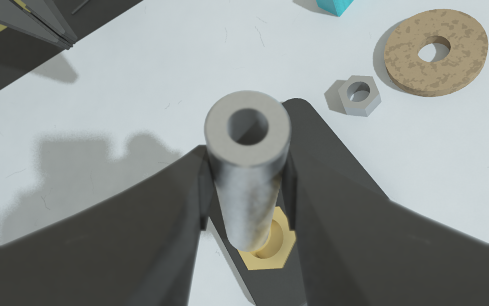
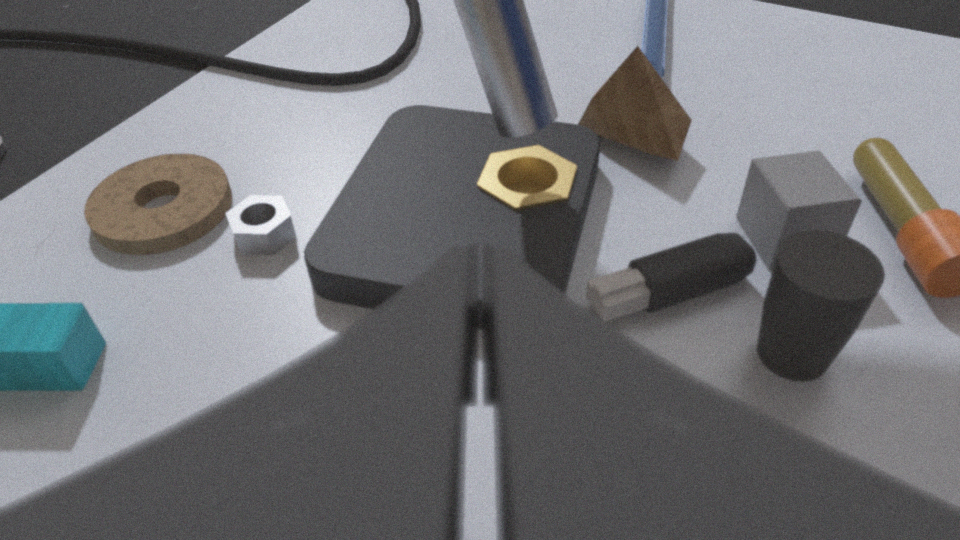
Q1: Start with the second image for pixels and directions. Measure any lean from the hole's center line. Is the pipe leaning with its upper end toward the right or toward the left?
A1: Its upper end is leaning toward the left.
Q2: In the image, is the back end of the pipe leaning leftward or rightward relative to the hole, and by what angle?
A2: Leftward, 18°
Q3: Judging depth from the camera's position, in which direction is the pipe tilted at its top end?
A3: Away from the camera's position
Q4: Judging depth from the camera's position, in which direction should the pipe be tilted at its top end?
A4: Toward the camera's position
